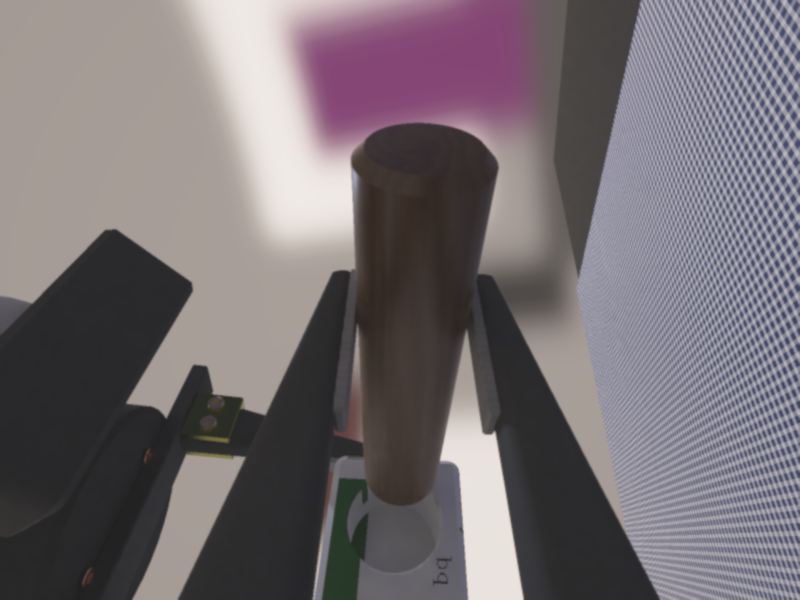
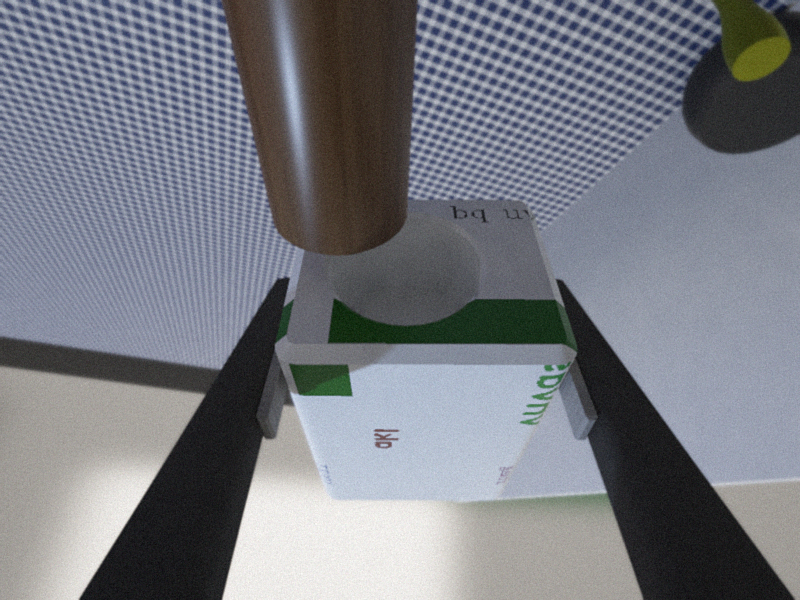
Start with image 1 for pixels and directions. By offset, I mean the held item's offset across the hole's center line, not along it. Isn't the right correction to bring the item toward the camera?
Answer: Yes
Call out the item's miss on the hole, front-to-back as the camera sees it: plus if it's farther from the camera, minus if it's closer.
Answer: +10.9 mm
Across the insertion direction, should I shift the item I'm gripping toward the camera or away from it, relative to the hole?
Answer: I should shift it toward the camera.
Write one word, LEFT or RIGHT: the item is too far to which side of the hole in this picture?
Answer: RIGHT
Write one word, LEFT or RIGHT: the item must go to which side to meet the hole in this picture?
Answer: LEFT
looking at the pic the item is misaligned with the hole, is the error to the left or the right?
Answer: to the right
